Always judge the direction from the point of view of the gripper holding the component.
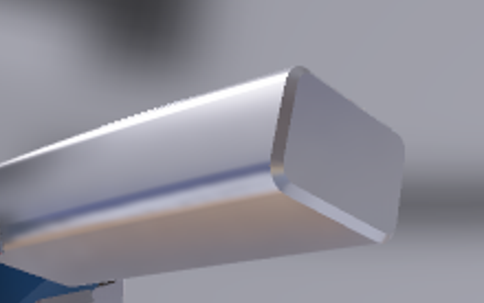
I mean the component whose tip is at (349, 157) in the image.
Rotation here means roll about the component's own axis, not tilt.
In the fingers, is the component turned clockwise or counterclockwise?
counterclockwise
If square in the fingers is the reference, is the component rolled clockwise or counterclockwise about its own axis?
counterclockwise
